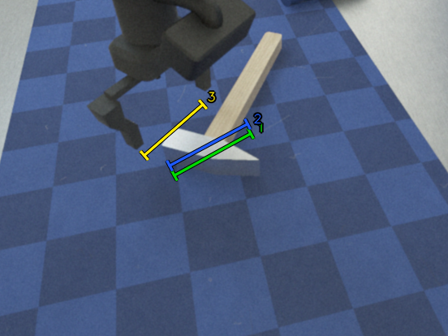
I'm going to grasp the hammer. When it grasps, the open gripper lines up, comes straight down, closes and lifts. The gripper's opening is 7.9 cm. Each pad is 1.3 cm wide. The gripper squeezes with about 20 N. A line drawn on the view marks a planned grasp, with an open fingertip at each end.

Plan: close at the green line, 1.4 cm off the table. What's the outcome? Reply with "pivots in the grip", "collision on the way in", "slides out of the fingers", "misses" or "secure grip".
secure grip
